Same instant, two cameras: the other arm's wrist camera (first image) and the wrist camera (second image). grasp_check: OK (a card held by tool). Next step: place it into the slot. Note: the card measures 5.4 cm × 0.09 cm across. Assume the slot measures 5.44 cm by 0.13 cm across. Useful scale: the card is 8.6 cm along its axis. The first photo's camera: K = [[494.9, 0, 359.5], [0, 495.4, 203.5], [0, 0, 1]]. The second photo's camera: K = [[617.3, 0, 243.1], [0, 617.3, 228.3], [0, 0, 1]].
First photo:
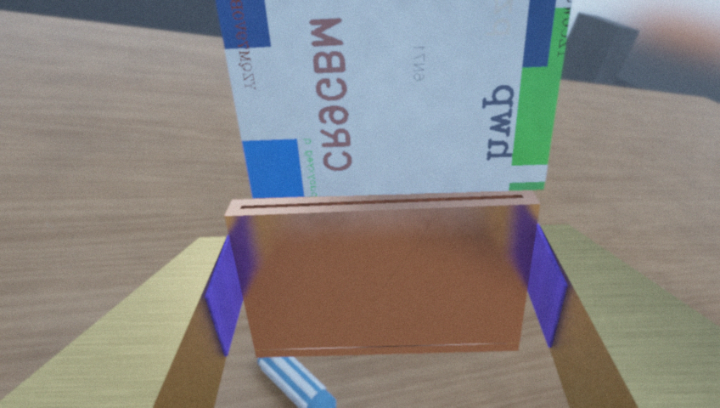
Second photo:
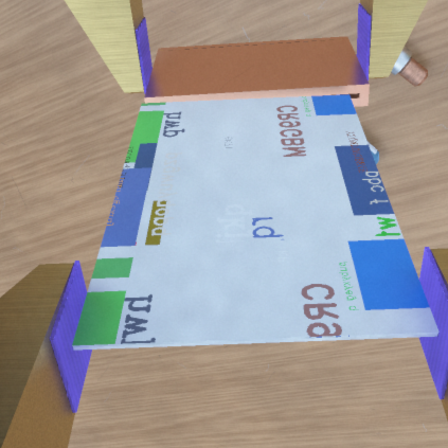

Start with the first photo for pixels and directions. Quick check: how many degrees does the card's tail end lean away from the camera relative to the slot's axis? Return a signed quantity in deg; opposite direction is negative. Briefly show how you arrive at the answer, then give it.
If it were straight, the card would be seen about 61° from end-on
It's seen about 61° from end-on
Its tail end leans 61 - 61 = 0°
=> 0
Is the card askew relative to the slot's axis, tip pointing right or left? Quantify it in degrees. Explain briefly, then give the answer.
Tip at (395, 193)
30 mm back along its center line: (392, 25)
If it were straight, that would be at (392, 25)
The difference has a component of 0.0 px left
At about 6.41 px/mm, that's 0.0 / 6.41 = 0.0 mm
Its tail end leans asin(0.0 / 30) = 0° that way
=> 0°
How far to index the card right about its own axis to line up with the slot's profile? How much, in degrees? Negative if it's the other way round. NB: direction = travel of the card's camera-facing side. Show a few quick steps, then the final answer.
Across its tip, its midline runs from (260, 197) to (535, 189)
Matched to the slot, that would run from (259, 199) to (534, 188)
So it's rolled about 1° left
=> 1
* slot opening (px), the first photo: (379, 201)
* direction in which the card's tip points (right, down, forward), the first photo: [0.05, 0.86, 0.50]
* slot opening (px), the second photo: (256, 101)
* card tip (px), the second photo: (245, 100)
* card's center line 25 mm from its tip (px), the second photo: (247, 145)
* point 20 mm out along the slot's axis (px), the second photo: (259, 136)
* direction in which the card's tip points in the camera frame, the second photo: [-0.01, -0.58, 0.81]
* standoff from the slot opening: 2.7 mm
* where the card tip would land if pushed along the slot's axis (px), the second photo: (245, 95)
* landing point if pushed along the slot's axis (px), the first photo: (396, 206)
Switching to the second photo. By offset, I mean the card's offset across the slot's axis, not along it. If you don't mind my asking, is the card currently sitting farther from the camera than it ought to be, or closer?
closer
